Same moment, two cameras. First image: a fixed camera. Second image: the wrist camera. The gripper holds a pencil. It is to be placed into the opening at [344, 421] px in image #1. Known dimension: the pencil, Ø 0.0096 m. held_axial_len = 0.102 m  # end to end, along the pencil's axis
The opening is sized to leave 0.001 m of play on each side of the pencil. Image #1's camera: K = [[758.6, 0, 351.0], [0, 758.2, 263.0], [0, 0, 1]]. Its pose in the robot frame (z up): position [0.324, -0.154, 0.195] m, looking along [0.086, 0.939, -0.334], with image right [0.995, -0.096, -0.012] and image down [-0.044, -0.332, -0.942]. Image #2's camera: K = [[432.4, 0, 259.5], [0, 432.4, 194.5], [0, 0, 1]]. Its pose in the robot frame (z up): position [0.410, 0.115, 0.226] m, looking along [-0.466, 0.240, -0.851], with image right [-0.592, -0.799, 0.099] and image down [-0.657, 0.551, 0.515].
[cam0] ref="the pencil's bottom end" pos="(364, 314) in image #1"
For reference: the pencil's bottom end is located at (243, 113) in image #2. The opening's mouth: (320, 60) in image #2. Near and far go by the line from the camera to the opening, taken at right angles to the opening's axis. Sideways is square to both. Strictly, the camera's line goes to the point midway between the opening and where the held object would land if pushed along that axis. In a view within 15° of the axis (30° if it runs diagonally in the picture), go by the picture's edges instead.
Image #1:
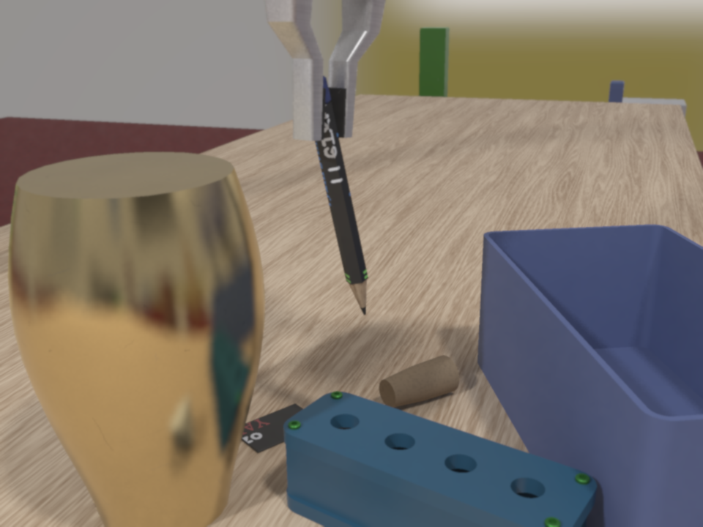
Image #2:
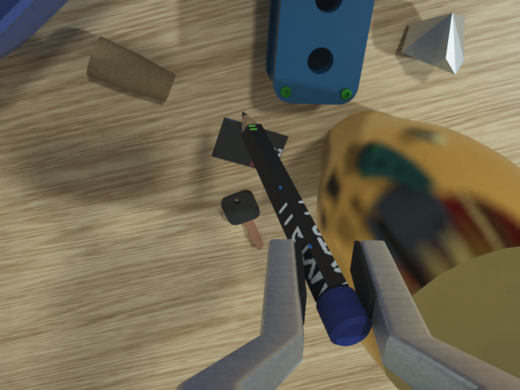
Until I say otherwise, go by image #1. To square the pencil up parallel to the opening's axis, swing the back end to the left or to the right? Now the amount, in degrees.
11° right
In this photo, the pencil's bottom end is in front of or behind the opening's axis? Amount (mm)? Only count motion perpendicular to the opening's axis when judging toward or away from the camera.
37 mm behind
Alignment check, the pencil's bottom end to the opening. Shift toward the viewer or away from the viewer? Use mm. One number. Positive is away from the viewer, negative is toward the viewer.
-37
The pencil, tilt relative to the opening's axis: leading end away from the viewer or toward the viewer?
away
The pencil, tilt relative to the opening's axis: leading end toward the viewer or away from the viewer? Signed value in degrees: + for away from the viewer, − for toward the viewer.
4
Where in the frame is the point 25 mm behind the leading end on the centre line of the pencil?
(353, 262)
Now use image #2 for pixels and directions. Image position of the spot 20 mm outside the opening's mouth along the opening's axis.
(331, 73)
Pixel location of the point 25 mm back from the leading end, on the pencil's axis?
(259, 146)
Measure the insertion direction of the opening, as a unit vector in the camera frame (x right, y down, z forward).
[-0.10, -0.52, 0.85]
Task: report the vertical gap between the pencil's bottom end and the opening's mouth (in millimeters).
30
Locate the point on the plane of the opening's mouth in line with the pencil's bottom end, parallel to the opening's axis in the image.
(238, 89)
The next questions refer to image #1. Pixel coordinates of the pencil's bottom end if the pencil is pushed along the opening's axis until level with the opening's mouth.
(365, 376)
